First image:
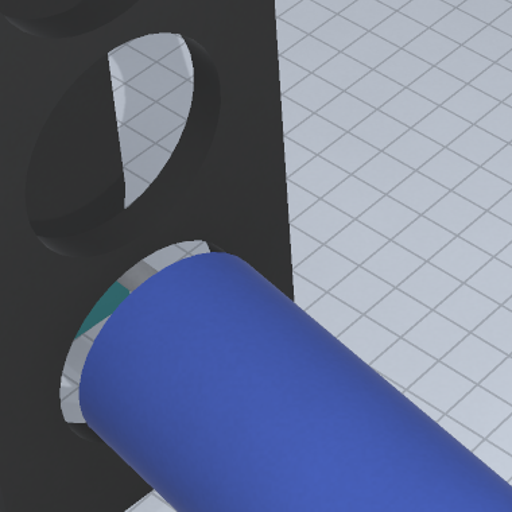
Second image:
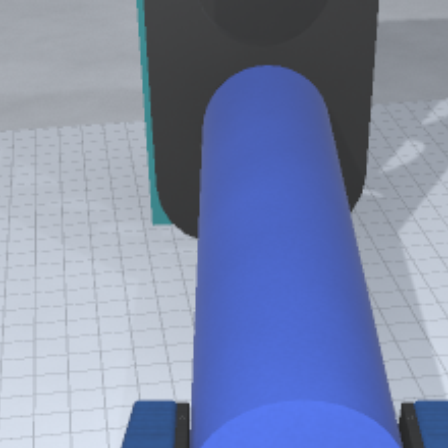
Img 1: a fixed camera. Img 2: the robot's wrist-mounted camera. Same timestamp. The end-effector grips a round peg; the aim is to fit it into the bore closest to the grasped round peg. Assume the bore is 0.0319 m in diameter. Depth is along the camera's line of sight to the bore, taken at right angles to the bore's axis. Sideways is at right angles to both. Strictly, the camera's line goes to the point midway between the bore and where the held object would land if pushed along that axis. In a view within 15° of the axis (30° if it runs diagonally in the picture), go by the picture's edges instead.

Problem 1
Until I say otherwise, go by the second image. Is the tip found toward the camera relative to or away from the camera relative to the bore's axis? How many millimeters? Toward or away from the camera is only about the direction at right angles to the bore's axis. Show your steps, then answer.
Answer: The second image: tip at (266,130), bore at (263,132)
The first image: tip at (172,347), bore at (152,342)
Let g be the gap along the axis, d the offset away from the second image's camera, and s the offset to the right in the second image
s ≈ 0.7 mm
In the second image it looks -0.2 mm out along the axis: 0.37 g + 0.93 d = -0.2
In the first image it looks 2.6 mm out along the axis: 0.83 g + 0.55 d + 0.12 s = 2.6
Solving: g = 4.3 mm, d = -1.9 mm
=> toward, 1.9 mm
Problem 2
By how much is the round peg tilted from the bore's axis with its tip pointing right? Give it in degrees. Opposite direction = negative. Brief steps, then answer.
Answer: Tip at (266,130)
50 mm back along its center line: (274,224)
If it were straight, that would be at (294,222)
The difference has a component of 19.9 px left
At about 5.02 px/mm, that's 19.9 / 5.02 = 4.0 mm
Its tail end leans asin(4.0 / 50) = 5° that way, so its tip points right
=> +5
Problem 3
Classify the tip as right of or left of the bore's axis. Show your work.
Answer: Tip at (266,130), bore at (263,132)
Gap along the axis ≈ 4.3 mm
Pushed straight in, it lands at (264,124)
Its miss has a component of 3.0 px right
Scale that way ≈ 4.15 px/mm
Offset = 3.0 / 4.15 = 0.7 mm
=> right
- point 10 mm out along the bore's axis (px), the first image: (201,379)
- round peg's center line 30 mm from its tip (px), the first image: (313,475)
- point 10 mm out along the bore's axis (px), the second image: (268,148)
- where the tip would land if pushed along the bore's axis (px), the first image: (151,331)
